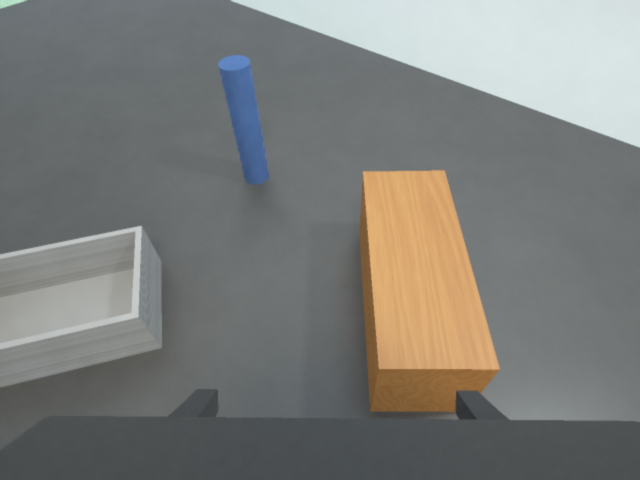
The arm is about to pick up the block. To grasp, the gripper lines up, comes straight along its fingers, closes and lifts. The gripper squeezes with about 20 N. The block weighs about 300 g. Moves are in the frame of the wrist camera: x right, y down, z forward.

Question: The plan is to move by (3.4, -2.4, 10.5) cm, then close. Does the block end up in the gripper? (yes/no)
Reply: no

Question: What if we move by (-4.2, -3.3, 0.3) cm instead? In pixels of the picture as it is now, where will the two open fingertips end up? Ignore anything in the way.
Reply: (90, 293) and (320, 293)

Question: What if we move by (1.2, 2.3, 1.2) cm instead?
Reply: (262, 450) and (479, 453)

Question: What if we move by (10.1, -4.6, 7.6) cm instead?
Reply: (454, 250) and (605, 249)
